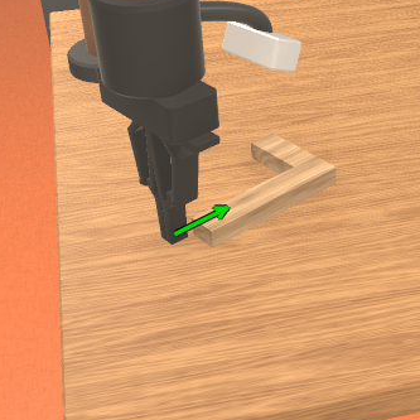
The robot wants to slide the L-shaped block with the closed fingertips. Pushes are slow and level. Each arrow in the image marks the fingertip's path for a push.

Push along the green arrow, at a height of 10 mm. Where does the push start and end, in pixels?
From (175, 233) to (226, 208)

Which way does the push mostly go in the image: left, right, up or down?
right

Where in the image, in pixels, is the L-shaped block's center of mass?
(272, 186)

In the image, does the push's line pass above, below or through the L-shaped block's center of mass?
Through it

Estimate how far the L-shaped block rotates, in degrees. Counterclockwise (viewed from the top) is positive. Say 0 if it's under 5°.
0
